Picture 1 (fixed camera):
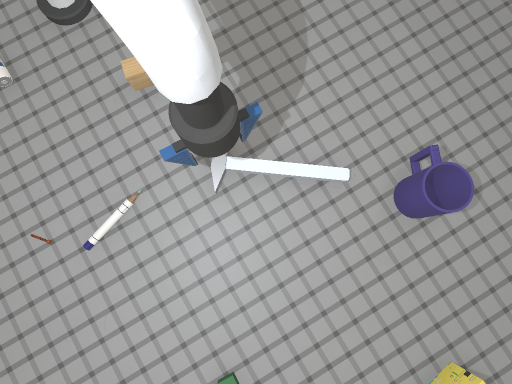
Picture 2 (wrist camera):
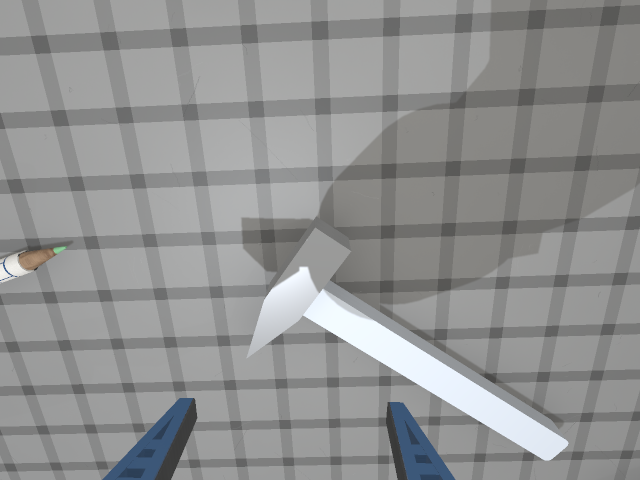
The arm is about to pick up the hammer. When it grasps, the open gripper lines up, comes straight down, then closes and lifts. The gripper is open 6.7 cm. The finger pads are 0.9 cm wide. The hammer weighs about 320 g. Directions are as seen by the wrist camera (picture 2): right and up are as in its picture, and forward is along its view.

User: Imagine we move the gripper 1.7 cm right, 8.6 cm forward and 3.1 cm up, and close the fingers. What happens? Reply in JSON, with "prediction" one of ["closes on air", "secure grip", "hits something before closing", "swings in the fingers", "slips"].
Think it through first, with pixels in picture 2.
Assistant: Open fingertips: (275, 287) and (388, 289)
Their height above the table: 0.5 cm
Way in: a finger hits the hammer at (270, 294).
Answer: {"prediction": "hits something before closing"}

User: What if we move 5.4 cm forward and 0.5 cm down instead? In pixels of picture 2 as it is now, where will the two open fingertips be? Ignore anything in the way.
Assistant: (233, 367) and (366, 369)

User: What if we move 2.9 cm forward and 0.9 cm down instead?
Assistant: (219, 397) and (374, 400)

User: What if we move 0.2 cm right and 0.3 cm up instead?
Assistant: (203, 400) and (393, 404)

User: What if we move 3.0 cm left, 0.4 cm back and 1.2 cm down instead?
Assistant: (102, 448) and (299, 452)
